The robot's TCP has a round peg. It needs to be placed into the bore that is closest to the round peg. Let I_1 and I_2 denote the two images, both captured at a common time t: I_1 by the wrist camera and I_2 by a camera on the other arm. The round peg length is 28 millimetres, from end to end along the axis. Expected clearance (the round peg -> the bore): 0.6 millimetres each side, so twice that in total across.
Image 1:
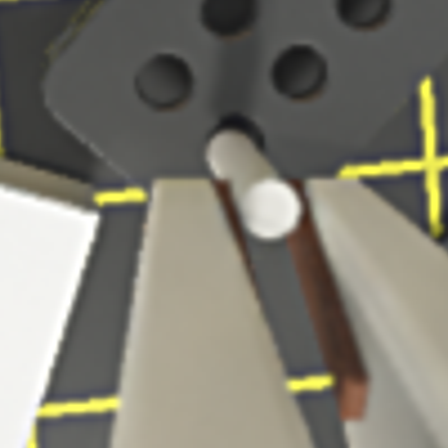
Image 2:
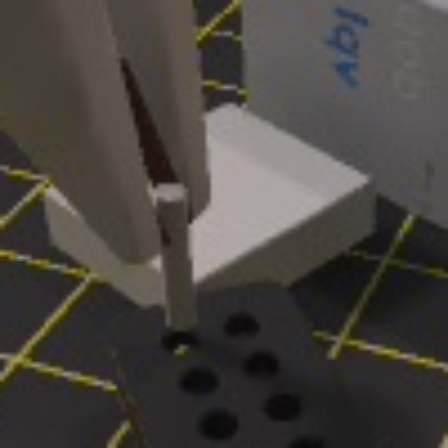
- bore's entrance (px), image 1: [237, 142]
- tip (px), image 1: [230, 153]
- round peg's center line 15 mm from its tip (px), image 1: [249, 180]
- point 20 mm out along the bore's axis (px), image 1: [267, 181]
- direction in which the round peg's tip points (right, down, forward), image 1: [0.02, -0.10, 0.99]
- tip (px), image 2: [181, 321]
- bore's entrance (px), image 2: [182, 340]
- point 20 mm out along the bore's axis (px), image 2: [170, 252]
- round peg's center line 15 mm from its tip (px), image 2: [175, 255]
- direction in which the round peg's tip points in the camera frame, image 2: [-0.07, 0.74, 0.67]
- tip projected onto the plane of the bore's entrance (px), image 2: [182, 335]
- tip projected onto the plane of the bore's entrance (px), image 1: [226, 148]
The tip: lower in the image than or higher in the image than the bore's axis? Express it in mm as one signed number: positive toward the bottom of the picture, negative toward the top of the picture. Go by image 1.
+1
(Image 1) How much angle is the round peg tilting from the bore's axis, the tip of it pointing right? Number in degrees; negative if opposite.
+1
